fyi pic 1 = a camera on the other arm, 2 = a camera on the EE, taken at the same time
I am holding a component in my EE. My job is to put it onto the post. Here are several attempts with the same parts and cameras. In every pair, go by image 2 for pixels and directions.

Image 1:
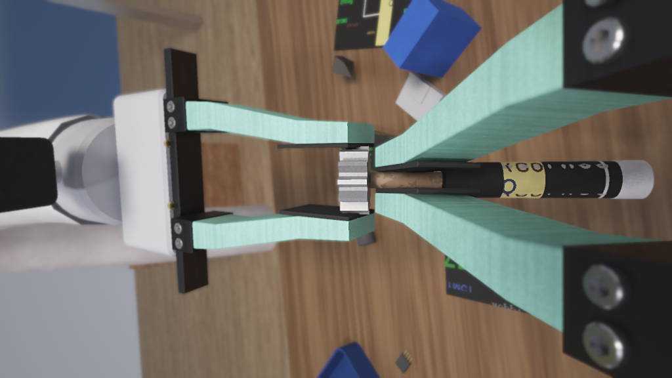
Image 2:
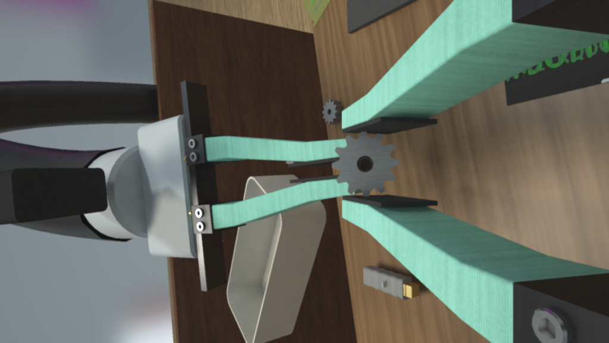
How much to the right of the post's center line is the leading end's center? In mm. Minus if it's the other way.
0
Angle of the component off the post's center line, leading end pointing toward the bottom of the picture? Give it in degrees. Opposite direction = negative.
0
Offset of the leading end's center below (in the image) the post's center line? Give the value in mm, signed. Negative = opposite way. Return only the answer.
0
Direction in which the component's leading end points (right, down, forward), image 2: [0.17, 0.00, 0.99]
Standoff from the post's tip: 0 mm

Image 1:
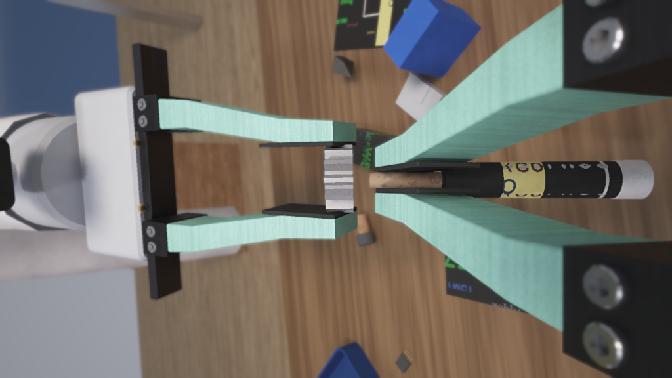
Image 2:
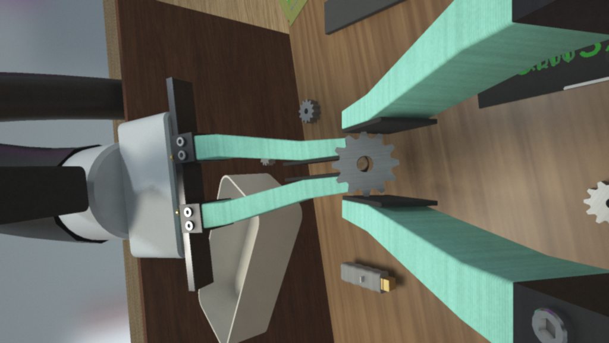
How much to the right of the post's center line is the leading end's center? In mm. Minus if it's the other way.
1
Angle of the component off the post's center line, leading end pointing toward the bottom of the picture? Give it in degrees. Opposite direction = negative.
0
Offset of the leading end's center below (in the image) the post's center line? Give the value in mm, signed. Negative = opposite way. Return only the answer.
1
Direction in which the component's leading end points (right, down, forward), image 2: [0.17, 0.00, 0.99]
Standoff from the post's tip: 7 mm

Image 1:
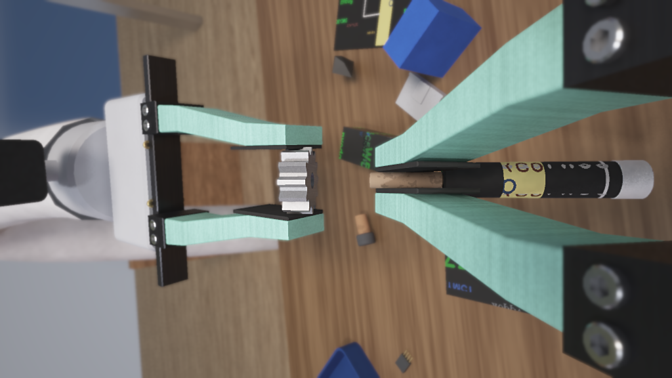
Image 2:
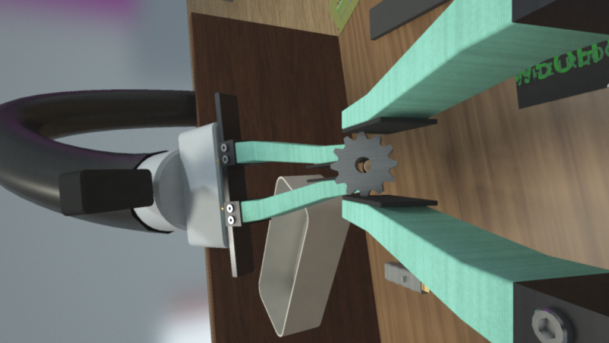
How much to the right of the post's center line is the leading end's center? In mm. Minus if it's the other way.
0
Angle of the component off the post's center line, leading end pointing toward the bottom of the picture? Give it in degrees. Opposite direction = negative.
0
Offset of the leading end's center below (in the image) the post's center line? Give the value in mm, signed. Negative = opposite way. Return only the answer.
0
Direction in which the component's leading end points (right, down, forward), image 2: [0.27, 0.00, 0.96]
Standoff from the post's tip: 24 mm
